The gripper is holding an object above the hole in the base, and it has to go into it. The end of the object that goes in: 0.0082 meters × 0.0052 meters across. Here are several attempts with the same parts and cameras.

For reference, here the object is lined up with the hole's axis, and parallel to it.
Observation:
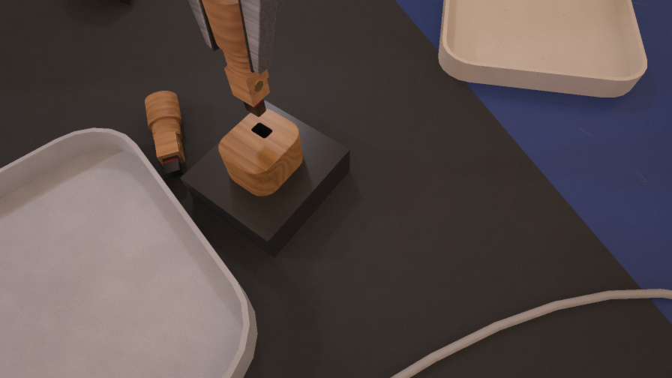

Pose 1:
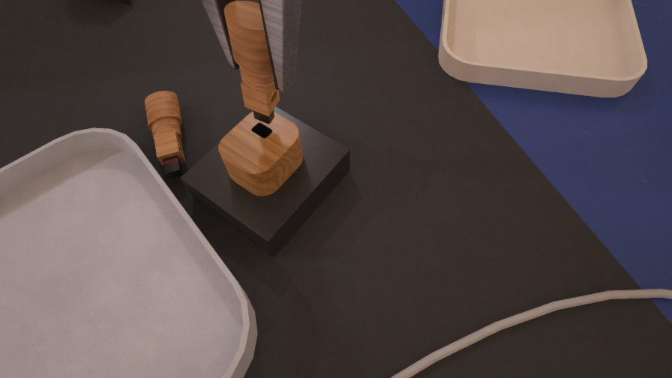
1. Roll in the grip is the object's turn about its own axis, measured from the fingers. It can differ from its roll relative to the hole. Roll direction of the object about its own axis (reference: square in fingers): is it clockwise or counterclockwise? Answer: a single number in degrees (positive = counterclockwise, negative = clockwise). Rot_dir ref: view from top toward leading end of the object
14

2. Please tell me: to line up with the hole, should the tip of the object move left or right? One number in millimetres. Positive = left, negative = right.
2.6

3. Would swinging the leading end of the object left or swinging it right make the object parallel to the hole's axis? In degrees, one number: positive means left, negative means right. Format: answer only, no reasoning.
-4

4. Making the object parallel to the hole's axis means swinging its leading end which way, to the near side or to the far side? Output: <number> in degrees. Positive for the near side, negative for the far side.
5

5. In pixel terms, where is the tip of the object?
(264, 117)

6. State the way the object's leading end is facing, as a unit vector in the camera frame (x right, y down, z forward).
[-0.07, 0.45, 0.89]

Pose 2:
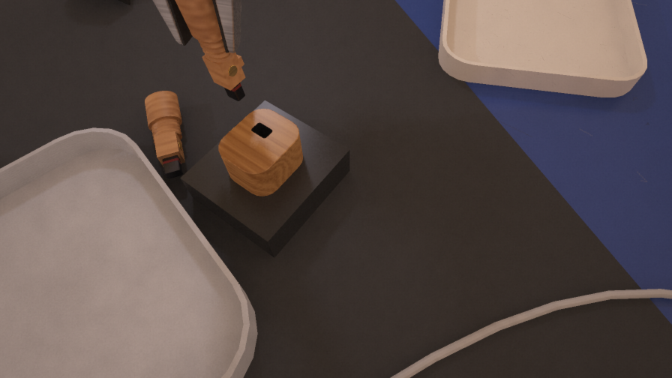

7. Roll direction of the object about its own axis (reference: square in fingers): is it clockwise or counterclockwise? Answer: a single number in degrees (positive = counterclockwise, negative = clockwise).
-22

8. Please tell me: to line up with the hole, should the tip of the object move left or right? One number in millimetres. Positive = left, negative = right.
-6.5

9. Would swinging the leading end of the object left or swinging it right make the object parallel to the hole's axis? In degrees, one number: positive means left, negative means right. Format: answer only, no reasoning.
5

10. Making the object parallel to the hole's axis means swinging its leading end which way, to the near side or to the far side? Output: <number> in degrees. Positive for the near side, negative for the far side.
-5

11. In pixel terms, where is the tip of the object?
(236, 95)

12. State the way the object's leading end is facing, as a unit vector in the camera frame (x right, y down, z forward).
[0.13, 0.56, 0.82]
